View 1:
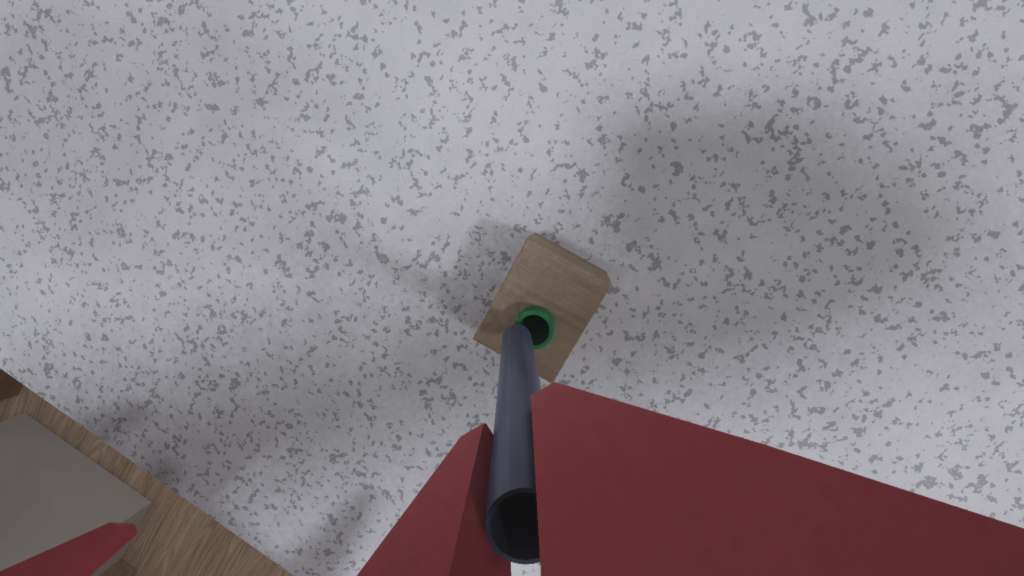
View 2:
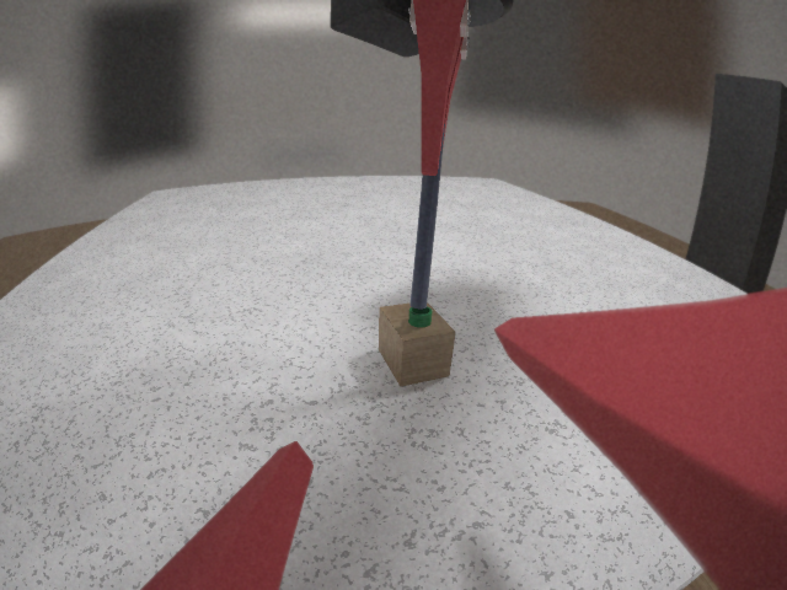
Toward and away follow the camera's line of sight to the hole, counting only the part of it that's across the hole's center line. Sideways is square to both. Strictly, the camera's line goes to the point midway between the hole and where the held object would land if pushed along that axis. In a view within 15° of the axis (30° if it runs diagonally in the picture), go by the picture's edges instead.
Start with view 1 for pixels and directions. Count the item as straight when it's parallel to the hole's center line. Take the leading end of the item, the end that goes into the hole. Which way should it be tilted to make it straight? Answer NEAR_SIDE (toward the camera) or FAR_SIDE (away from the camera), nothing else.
NEAR_SIDE
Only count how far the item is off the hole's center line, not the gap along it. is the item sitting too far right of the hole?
no
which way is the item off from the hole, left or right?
left
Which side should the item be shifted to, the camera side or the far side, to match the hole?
The camera side, 3.3 mm.
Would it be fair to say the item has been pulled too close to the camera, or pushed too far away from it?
pushed
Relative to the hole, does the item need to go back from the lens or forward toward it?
Forward toward the lens, 3.3 mm.
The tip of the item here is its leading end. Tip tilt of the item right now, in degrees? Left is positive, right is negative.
+6°
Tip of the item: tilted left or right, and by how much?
Left by 6°
